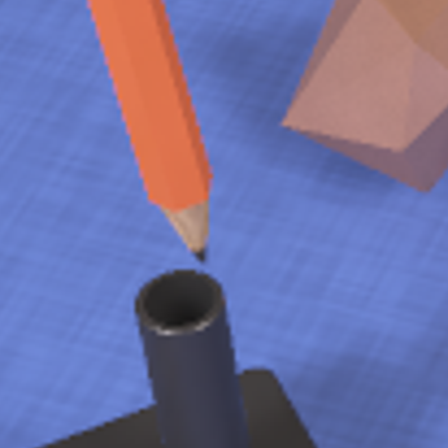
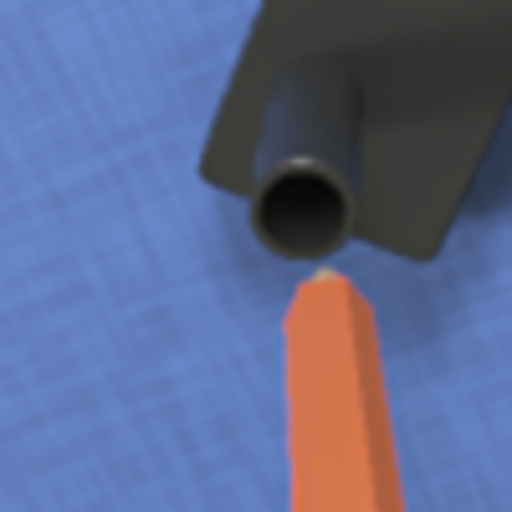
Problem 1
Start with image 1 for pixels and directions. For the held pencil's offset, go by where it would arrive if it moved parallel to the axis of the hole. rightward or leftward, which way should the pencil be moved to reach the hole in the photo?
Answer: leftward
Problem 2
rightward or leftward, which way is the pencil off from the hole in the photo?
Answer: rightward
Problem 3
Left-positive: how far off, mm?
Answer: -4.8 mm
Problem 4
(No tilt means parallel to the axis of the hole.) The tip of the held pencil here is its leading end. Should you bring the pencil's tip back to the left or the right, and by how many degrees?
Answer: The left, 4.4°
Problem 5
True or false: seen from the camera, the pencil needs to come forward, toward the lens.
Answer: True
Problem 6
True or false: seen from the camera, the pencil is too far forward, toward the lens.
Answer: False
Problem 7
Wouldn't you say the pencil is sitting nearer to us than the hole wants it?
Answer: No
